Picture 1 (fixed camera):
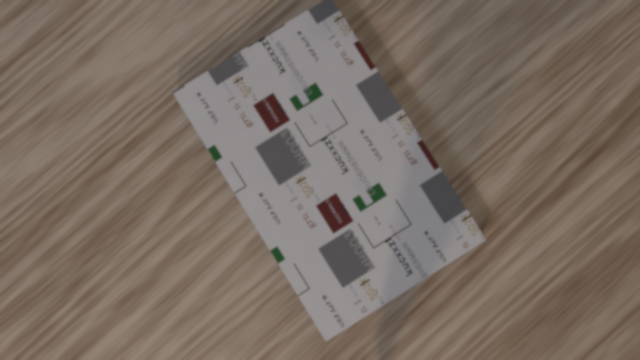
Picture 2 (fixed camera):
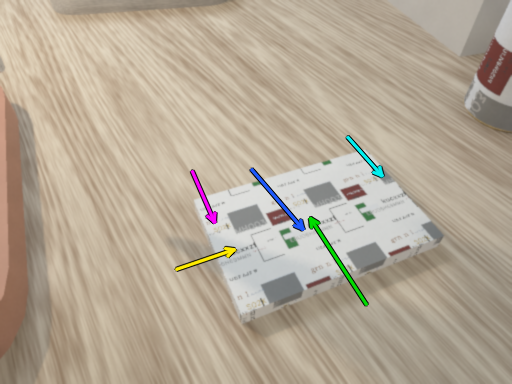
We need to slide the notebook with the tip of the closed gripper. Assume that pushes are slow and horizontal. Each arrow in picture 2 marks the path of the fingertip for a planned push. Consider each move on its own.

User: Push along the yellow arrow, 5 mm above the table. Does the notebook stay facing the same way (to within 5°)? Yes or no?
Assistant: Yes

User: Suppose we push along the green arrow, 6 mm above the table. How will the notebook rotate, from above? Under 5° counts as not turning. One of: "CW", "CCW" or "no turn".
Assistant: no turn
